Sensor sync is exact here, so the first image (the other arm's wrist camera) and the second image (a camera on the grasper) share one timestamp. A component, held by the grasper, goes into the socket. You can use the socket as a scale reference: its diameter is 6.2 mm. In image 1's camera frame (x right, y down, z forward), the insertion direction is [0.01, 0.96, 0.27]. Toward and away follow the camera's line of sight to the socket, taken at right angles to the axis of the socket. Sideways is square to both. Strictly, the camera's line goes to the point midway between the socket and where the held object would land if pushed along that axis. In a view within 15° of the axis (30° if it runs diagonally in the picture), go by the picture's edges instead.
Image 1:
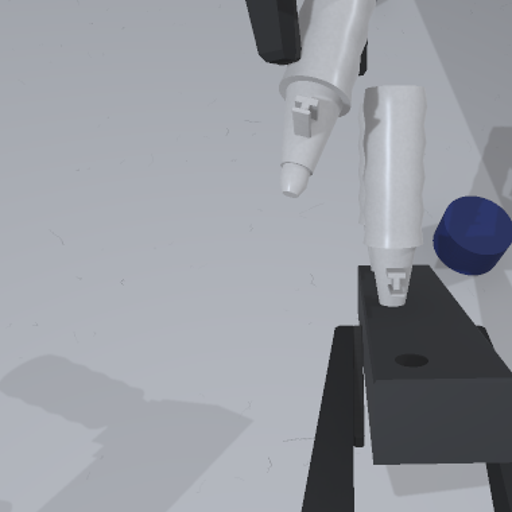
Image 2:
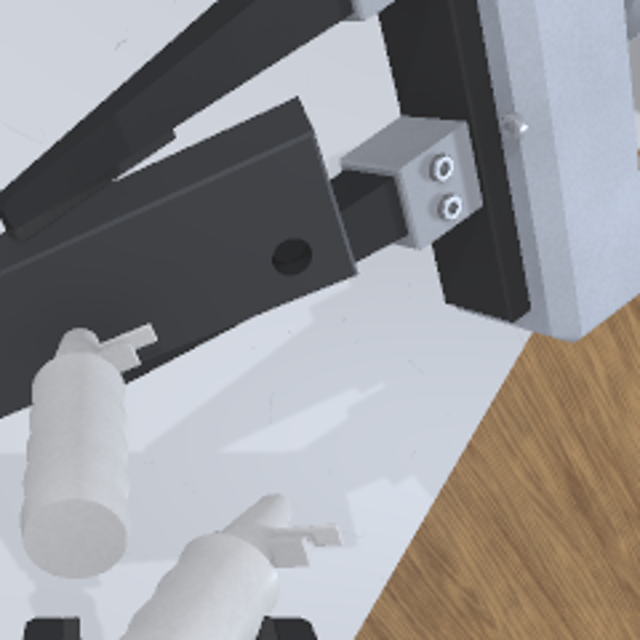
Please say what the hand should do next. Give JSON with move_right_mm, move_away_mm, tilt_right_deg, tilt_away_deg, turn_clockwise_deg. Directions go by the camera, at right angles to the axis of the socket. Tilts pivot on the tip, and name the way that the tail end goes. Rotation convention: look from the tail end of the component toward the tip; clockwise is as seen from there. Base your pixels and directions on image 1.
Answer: {"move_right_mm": 22.4, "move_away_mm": -13.1, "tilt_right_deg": -13, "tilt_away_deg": -25, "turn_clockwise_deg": 0}
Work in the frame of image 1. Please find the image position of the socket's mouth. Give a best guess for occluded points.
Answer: [411, 360]
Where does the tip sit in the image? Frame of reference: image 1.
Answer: [290, 194]
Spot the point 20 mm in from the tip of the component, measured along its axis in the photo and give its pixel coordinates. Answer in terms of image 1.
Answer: [314, 100]
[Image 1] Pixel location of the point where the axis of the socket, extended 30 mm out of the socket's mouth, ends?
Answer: [415, 193]
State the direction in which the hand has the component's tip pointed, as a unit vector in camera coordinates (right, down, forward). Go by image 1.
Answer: [-0.22, 0.96, -0.15]
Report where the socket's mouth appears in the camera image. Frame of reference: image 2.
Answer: [292, 257]
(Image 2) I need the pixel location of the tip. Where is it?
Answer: [279, 502]
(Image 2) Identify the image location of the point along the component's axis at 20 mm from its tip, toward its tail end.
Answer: [229, 576]
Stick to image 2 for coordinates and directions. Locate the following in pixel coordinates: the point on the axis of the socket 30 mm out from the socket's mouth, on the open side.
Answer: [324, 354]
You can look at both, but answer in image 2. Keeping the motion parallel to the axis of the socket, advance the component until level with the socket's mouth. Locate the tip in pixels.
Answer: [256, 399]
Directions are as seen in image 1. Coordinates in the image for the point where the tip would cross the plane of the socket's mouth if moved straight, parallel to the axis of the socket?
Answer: [296, 336]
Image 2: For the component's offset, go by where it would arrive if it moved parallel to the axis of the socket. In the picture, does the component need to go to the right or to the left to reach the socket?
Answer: It needs to go to the right.
